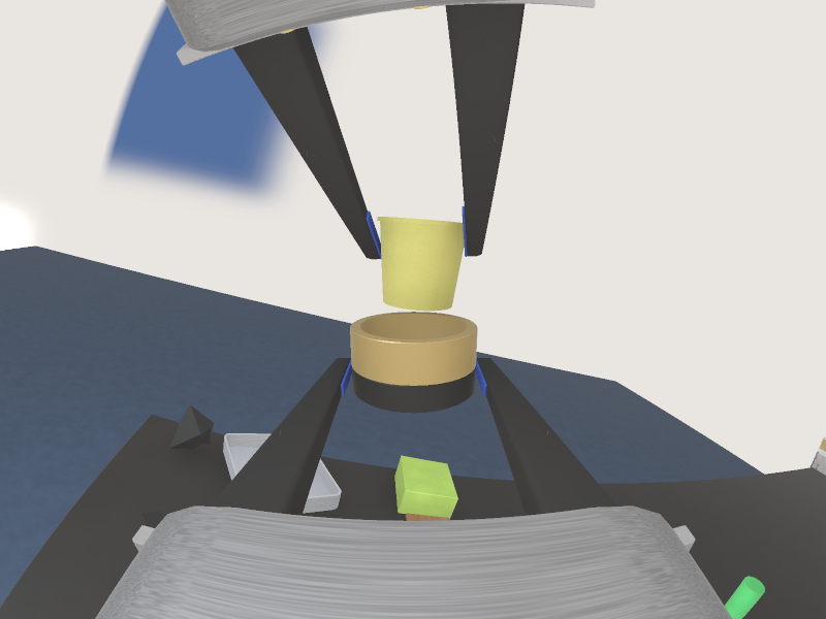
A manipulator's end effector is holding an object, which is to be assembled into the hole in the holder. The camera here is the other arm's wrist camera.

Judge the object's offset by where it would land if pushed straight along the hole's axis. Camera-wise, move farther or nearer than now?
Nearer
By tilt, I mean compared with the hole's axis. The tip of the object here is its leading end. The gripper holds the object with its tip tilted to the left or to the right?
The tip is tilted to the left.
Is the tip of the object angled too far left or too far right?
Too far left
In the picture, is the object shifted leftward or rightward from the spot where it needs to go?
It's shifted rightward.
